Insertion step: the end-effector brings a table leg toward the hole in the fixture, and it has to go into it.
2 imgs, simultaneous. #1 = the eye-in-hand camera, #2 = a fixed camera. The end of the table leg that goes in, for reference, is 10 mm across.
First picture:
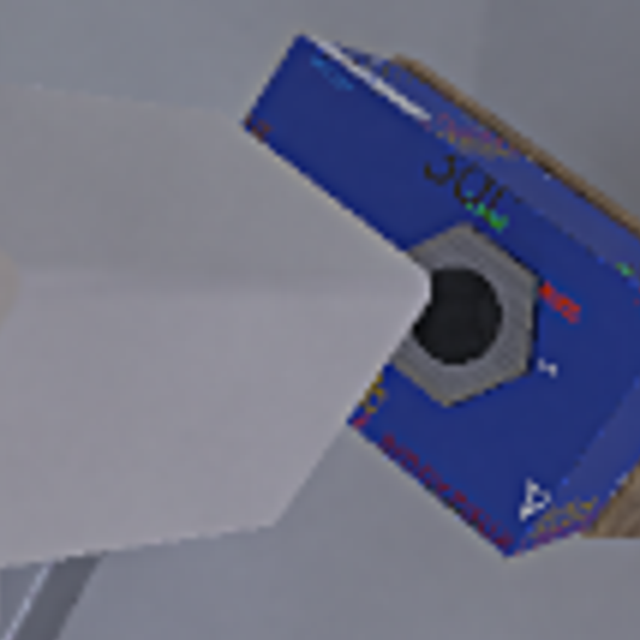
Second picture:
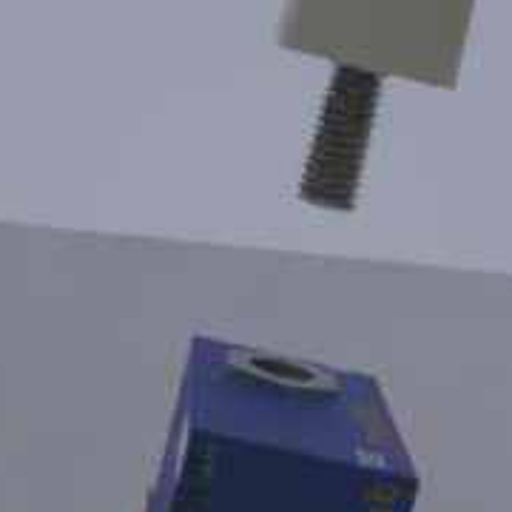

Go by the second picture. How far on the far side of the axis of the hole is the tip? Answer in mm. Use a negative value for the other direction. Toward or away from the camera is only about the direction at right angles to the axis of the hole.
0.0
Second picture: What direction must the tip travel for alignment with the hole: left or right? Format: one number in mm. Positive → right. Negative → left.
0.0
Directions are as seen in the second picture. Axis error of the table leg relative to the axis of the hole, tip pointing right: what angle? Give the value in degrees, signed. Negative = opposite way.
0
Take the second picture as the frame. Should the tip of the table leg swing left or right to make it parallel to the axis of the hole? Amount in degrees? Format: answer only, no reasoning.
0°
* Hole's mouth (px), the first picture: [454, 315]
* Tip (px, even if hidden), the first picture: [349, 316]
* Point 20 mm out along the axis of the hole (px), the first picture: [381, 315]
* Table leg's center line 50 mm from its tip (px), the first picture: [57, 319]
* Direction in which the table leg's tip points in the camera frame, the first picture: [0.49, -0.01, 0.87]
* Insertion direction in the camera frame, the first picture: [0.49, -0.01, 0.87]
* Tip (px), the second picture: [324, 204]
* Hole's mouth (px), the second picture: [282, 369]
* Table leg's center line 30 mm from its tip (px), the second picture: [372, 18]
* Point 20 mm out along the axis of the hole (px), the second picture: [312, 250]
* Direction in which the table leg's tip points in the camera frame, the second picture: [-0.24, 0.96, 0.16]
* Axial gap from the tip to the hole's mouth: 27.6 mm
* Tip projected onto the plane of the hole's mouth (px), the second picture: [282, 369]
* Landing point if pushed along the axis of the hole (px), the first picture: [454, 315]
